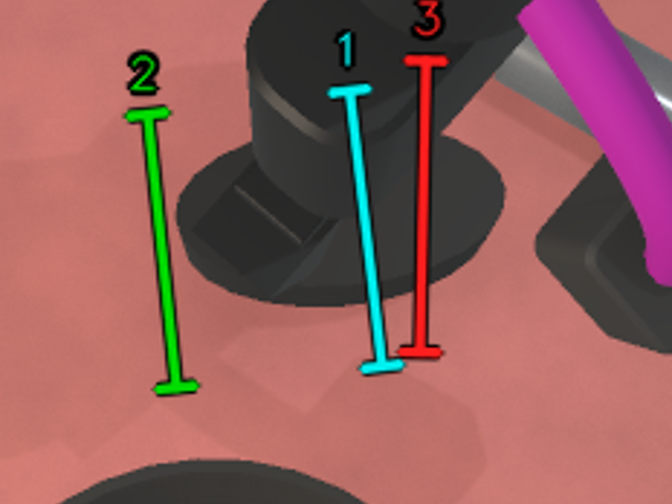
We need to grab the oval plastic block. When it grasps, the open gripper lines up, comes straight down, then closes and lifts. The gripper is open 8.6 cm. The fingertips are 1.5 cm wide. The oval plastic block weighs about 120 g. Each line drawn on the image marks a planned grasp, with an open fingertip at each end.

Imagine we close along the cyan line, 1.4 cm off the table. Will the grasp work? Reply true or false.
true
